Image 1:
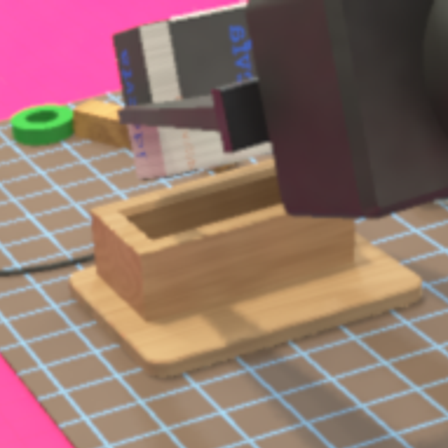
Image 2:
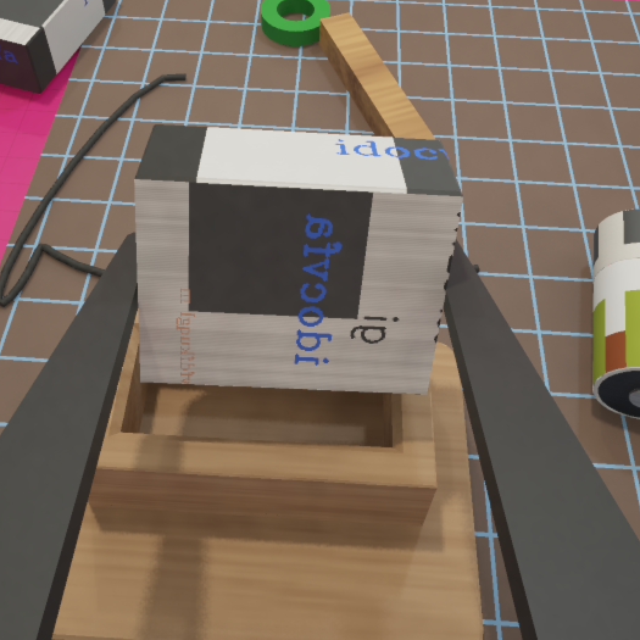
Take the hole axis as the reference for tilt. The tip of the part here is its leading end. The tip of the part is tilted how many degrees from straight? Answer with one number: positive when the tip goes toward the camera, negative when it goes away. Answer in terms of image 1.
+20°

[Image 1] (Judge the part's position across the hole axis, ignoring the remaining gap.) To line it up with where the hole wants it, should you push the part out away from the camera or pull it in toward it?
Pull in

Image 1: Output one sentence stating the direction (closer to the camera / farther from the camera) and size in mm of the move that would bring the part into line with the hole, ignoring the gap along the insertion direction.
Move it 3.6 mm closer to the camera.

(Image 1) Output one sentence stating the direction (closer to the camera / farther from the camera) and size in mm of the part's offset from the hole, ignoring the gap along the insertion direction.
The part is 3.6 mm farther from the camera.

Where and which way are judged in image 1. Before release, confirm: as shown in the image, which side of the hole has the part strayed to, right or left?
Right

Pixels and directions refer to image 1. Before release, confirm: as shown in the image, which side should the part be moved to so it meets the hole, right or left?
Left

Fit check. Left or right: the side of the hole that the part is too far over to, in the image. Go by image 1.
Right

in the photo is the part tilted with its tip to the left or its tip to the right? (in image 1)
right

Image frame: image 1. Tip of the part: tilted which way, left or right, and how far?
7° to the right
